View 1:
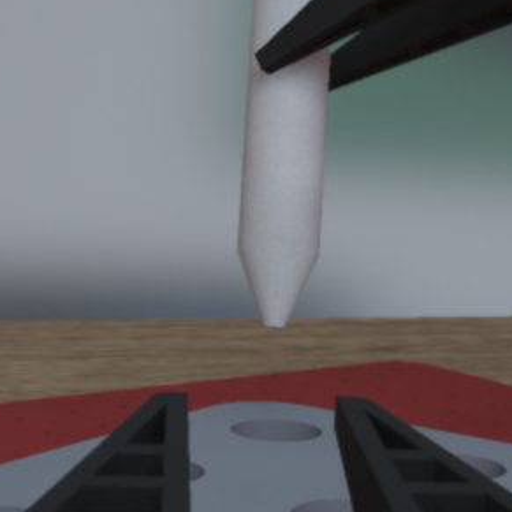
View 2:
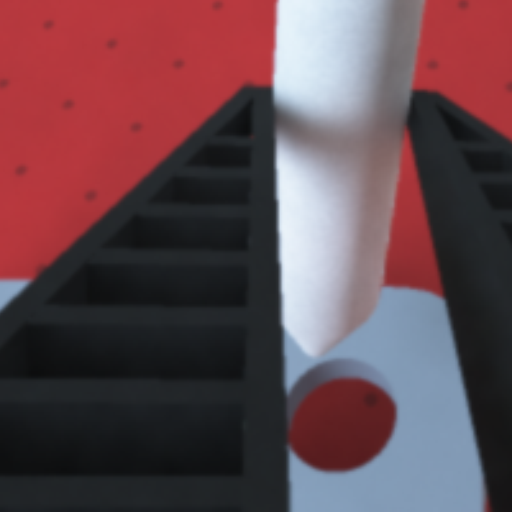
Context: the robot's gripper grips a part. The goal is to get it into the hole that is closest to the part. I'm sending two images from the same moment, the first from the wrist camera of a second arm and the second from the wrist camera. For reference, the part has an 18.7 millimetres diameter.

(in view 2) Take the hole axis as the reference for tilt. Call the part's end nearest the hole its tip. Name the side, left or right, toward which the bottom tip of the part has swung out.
left

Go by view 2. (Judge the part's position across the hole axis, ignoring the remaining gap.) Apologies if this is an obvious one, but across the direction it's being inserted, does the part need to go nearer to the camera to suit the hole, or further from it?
nearer
